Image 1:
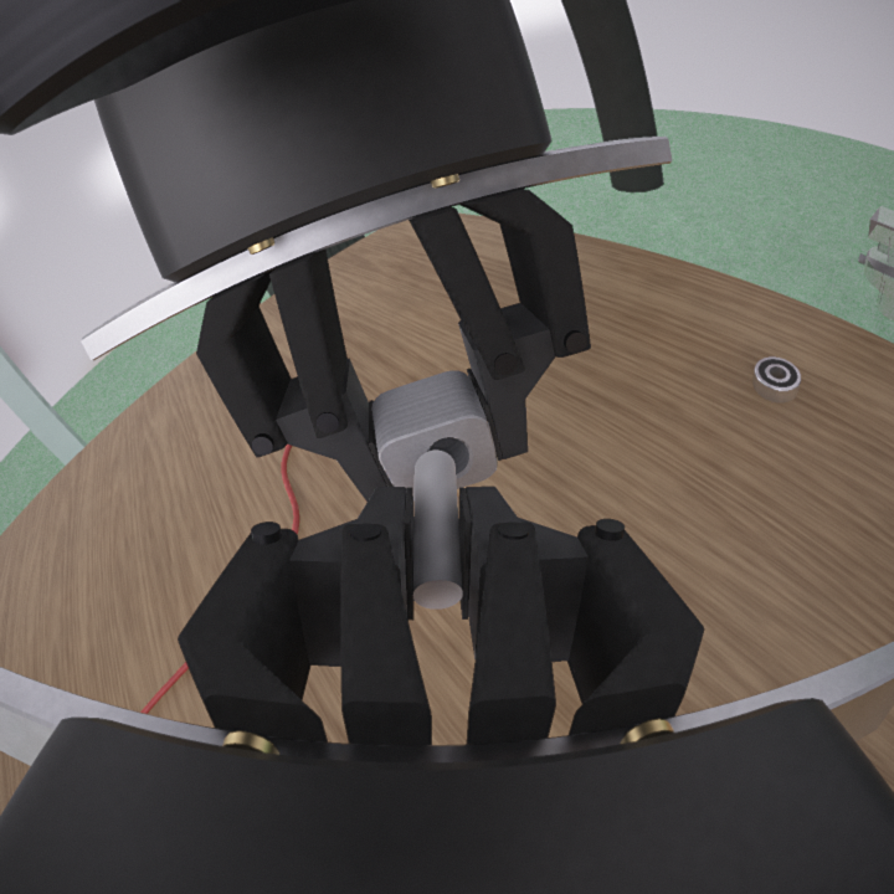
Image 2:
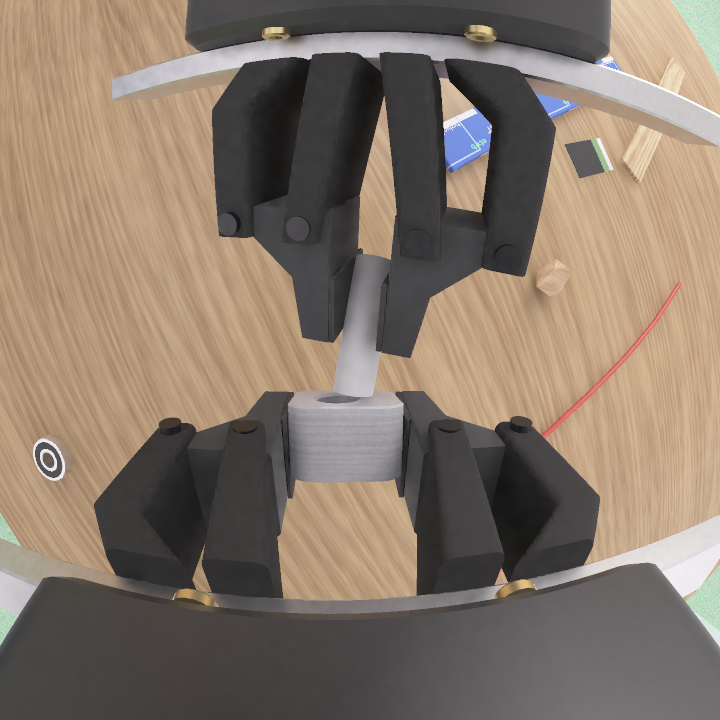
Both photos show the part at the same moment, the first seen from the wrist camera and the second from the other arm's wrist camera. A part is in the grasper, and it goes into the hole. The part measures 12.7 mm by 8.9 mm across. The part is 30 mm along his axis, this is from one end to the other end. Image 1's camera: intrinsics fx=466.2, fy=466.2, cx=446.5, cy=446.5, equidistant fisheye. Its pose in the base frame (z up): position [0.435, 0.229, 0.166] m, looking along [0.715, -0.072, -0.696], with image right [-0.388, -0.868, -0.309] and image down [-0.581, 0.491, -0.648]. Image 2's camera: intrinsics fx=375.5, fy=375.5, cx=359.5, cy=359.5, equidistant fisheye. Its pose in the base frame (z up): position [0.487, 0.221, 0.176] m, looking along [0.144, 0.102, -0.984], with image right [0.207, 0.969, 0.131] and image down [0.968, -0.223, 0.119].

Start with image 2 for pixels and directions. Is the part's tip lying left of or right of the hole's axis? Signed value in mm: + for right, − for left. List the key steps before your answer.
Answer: Tip at (353, 391), hole at (336, 397)
Gap along the axis ≈ 1.3 mm
Pushed straight in, it lands at (353, 397)
Its miss has a component of 16.3 px right
Scale that way ≈ 4.42 px/mm
Offset = 16.3 / 4.42 = 3.7 mm
Answer: 3.7
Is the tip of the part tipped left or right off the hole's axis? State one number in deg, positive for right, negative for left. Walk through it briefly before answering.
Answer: Tip at (353, 391)
20 mm back along its center line: (368, 303)
If it were straight, that would be at (353, 302)
The difference has a component of 15.1 px right
At about 4.48 px/mm, that's 15.1 / 4.48 = 3.4 mm
Its back end leans asin(3.4 / 20) = 10° that way, so its tip points left
Answer: -10
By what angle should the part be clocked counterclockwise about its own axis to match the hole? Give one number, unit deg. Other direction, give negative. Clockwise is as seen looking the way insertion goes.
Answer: 18
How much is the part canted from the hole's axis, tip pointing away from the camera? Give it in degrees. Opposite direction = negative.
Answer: 1
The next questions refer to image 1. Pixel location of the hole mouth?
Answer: (449, 459)
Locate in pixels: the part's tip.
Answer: (434, 469)
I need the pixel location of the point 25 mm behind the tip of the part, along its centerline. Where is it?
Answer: (437, 572)
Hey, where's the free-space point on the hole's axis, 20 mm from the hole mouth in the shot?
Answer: (470, 535)
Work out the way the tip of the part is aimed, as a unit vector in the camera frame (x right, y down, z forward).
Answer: [-0.03, -0.73, 0.68]
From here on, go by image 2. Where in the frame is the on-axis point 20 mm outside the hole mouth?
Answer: (337, 308)
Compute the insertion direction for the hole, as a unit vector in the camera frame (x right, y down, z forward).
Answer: [-0.01, 1.00, 0.07]
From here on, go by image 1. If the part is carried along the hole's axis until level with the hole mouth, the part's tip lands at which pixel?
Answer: (433, 465)
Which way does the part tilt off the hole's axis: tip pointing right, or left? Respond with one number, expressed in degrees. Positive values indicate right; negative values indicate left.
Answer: 10
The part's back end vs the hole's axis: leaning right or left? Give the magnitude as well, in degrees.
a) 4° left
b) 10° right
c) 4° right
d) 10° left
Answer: d
